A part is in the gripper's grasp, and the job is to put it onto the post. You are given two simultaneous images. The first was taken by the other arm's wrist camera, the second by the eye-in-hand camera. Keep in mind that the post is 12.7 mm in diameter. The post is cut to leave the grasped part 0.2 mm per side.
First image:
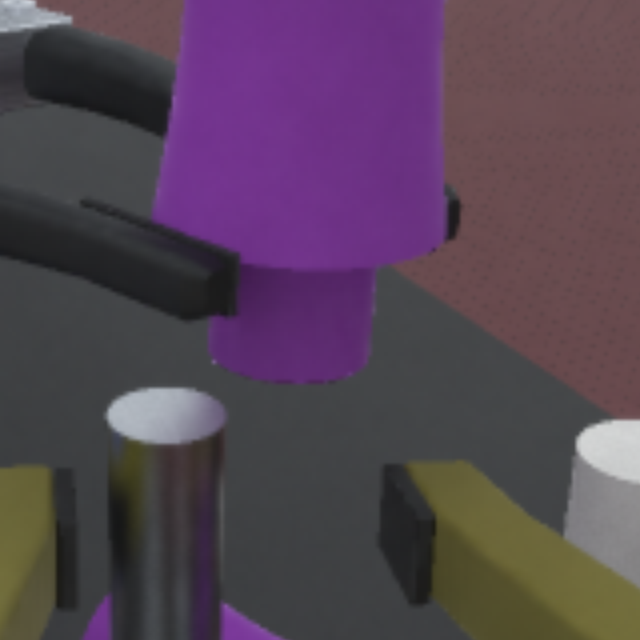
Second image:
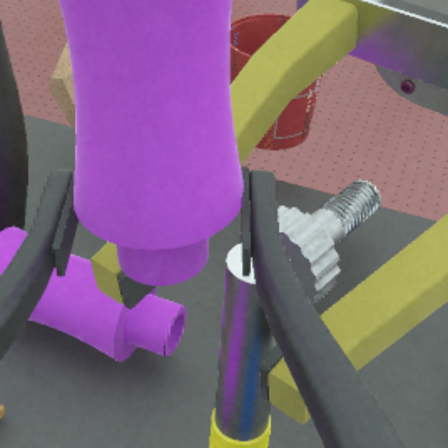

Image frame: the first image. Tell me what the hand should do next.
Swing the part's top 3 degrees toward the viewer, pivoting on its leading end. Shift the part 13.0 mm to the left and 13.6 mm toward the viewer. Then push it straight on.
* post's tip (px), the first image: [166, 414]
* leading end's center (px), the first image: [287, 353]
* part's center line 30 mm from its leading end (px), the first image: [306, 89]
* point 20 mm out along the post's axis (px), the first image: [166, 238]
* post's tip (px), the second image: [258, 261]
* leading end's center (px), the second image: [163, 254]
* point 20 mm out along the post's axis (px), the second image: [267, 180]
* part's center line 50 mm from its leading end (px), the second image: [148, 24]
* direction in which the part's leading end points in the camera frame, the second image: [0.00, 0.84, 0.55]
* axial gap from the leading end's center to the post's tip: 0.9 mm
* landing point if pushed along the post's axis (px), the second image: [163, 257]
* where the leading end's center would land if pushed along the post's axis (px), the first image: [287, 360]
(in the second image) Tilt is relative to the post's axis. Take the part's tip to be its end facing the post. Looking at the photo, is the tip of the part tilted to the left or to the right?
To the right.
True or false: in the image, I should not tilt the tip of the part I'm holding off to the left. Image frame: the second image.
False
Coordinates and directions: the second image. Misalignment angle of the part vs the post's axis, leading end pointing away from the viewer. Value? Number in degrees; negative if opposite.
1
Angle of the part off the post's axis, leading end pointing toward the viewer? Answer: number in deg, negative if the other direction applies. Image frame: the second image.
-1
